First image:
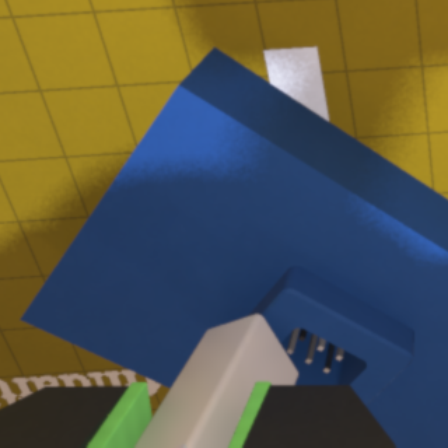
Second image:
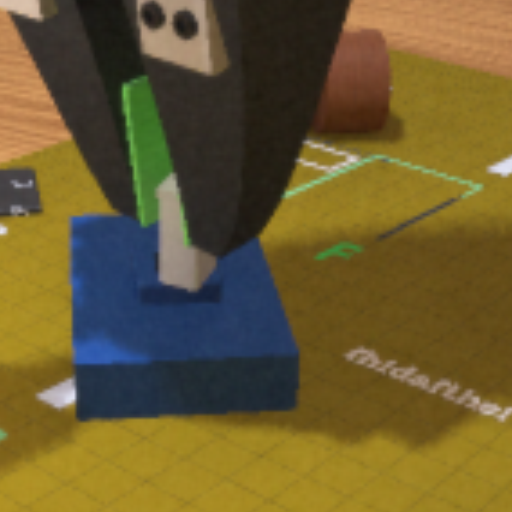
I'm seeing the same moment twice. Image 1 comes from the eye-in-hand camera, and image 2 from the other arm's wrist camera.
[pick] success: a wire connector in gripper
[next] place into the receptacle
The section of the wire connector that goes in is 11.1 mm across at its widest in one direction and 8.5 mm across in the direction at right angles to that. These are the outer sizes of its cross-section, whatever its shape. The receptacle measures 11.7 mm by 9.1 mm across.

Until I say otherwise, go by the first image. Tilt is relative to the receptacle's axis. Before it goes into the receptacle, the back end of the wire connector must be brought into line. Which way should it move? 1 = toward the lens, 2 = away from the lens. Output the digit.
2
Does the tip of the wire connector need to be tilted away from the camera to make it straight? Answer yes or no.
no
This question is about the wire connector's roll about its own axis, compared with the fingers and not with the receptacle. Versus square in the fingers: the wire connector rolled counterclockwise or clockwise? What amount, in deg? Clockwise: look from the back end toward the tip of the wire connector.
23° counterclockwise
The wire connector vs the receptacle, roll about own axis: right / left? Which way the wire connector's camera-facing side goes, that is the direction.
Right
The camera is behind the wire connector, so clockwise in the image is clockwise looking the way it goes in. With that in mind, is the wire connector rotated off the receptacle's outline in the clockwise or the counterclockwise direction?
It's rotated off in the clockwise direction.
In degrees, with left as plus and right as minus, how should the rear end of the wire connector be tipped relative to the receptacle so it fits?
-6°
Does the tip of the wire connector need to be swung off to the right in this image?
No.
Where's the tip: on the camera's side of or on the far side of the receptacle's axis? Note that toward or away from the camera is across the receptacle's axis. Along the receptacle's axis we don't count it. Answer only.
Camera's side
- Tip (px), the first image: (253, 352)
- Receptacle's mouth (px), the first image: (315, 365)
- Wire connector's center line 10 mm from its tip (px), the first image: (222, 413)
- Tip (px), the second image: (188, 274)
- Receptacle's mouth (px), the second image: (175, 262)
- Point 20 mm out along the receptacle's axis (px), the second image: (175, 176)
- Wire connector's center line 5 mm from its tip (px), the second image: (188, 254)
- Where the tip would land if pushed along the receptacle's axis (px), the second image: (188, 278)
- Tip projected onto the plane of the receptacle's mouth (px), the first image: (255, 347)
